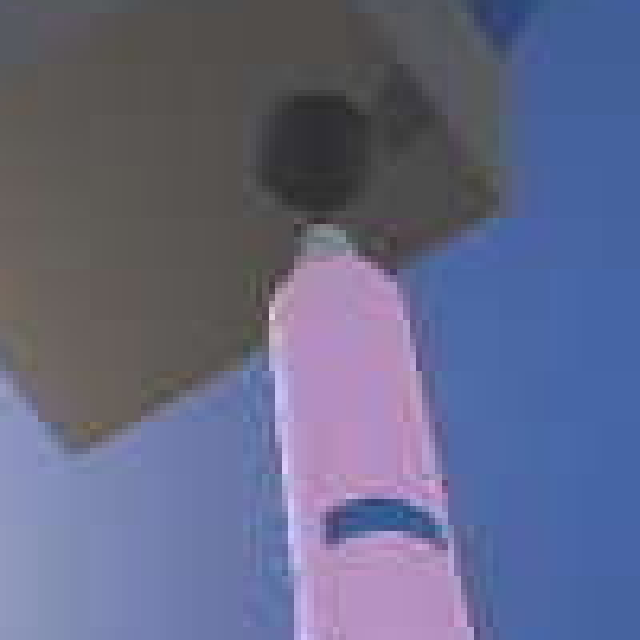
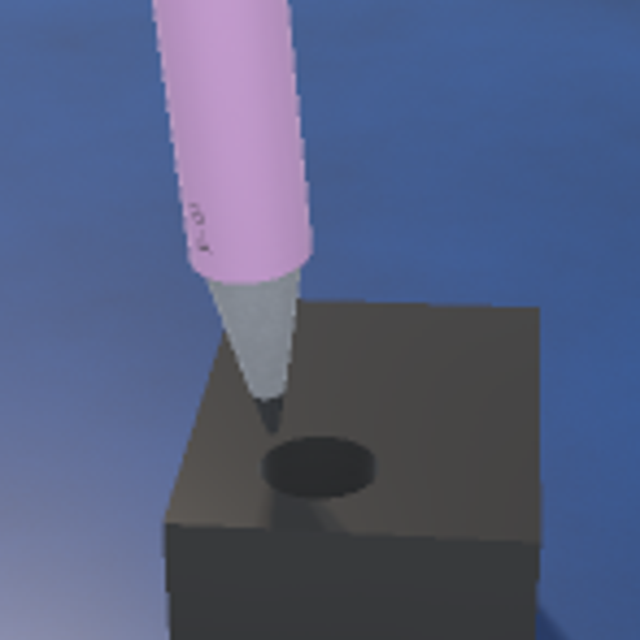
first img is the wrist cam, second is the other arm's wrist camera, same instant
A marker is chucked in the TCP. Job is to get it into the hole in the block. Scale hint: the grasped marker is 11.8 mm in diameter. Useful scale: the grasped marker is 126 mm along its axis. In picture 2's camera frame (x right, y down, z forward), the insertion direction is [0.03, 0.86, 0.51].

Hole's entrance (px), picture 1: [316, 152]
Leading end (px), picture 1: [322, 217]
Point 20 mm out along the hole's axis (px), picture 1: [302, 241]
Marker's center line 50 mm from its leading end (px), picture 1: [362, 487]
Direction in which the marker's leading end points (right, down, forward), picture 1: [-0.11, -0.35, 0.93]
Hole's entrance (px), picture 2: [319, 466]
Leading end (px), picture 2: [273, 431]
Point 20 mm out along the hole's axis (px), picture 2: [317, 290]
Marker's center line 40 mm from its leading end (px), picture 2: [229, 73]
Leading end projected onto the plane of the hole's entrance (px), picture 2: [273, 451]
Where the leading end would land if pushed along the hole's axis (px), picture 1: [323, 207]
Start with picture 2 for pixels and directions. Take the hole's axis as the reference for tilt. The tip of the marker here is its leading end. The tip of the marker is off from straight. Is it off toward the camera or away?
away
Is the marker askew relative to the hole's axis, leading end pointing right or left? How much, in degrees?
Right, 4 degrees
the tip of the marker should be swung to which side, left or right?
left
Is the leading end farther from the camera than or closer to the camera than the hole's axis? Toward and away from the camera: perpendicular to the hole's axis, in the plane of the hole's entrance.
Farther
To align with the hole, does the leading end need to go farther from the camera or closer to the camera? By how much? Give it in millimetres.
Closer, 3 mm
